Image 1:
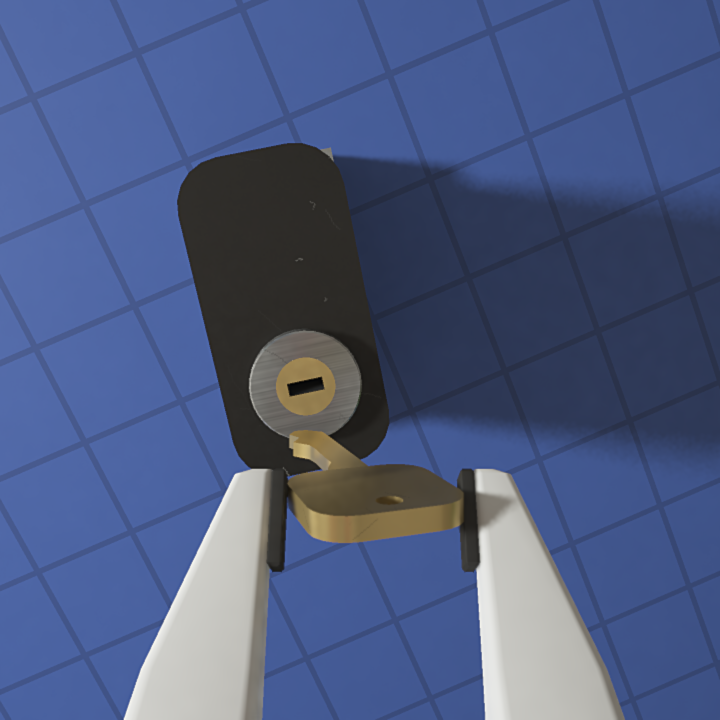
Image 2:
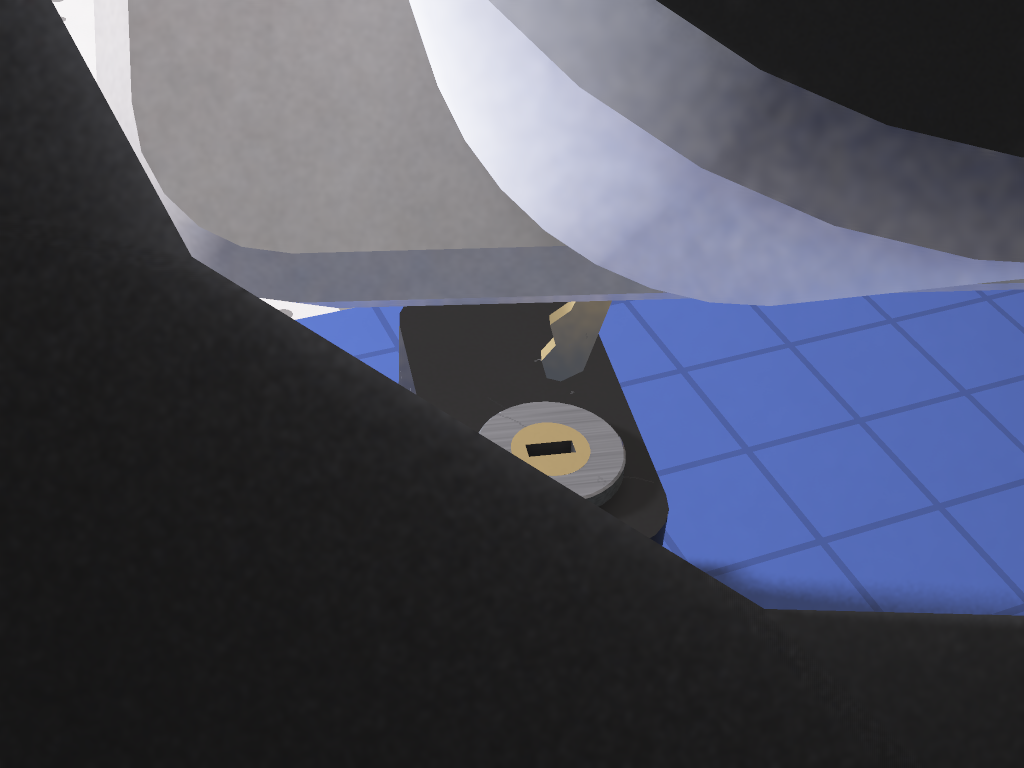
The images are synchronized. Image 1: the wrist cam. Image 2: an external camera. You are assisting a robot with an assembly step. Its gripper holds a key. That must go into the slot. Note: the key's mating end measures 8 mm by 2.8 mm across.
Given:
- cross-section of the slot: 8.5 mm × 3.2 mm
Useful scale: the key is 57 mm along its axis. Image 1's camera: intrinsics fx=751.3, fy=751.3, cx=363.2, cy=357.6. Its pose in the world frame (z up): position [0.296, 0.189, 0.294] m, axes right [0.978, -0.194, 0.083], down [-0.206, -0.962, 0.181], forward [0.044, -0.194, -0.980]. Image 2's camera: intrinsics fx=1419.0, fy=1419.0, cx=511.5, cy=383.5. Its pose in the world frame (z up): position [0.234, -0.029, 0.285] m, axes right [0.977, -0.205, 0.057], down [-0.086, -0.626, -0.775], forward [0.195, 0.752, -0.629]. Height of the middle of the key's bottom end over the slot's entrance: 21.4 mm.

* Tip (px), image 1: (300, 436)
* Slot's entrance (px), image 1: (305, 386)
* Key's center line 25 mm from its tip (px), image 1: (334, 466)
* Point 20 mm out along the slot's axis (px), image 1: (306, 407)
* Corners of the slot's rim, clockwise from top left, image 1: (286, 383), (322, 376), (324, 389), (289, 396)
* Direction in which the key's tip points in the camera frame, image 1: [-0.32, -0.11, 0.94]
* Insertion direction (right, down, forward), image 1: [-0.08, -0.18, 0.98]
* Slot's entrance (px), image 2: (550, 448)
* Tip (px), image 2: (553, 374)
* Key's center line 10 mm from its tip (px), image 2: (573, 325)
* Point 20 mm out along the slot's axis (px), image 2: (559, 359)
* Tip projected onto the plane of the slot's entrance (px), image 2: (543, 471)
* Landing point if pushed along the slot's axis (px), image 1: (300, 411)
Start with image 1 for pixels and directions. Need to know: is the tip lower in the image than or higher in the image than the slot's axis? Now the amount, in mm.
6.0 mm lower
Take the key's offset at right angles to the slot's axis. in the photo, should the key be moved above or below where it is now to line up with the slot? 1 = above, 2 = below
1
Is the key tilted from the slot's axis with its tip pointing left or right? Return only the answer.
Left
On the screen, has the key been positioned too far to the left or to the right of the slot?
It has been positioned too far to the left.
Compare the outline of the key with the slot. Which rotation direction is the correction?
Counterclockwise
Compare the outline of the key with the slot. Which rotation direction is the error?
Clockwise
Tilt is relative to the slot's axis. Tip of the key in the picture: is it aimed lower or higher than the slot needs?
lower
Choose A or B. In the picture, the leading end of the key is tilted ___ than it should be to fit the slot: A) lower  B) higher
A
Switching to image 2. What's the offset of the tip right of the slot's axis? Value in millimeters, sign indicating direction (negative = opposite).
-0.8
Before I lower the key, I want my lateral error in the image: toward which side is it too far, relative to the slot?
The left.
